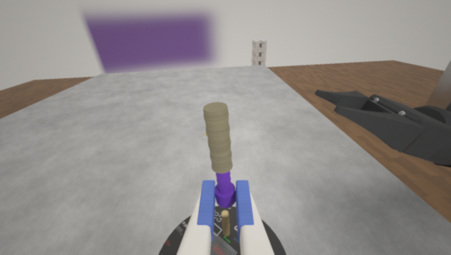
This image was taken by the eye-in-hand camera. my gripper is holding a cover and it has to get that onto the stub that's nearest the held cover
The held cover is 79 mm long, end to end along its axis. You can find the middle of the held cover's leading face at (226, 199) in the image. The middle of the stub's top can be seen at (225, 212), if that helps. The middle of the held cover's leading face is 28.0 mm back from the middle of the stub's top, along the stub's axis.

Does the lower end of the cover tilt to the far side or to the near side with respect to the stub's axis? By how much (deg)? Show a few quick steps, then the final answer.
If it were straight, the cover would be seen about 38° from end-on
It's seen about 38° from end-on
Its tail end leans 38 - 38 = 0°
Final answer: 0°

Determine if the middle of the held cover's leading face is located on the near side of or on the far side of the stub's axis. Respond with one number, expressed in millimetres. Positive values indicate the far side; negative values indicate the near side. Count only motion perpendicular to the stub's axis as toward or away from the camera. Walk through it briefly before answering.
Lower end at (226, 199), stub at (225, 212)
Gap along the axis ≈ 28.0 mm
Pushed straight on, it lands at (227, 220)
Its miss has a component of 7.9 px to the near side
Scale that way ≈ 1.06 px/mm
Offset = 7.9 / 1.06 = 7.5 mm
Final answer: -7.5
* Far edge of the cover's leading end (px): (225, 191)
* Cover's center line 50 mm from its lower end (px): (220, 148)
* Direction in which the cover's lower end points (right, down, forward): [0.08, 0.86, 0.51]
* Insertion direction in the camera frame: [0.04, 0.86, 0.51]
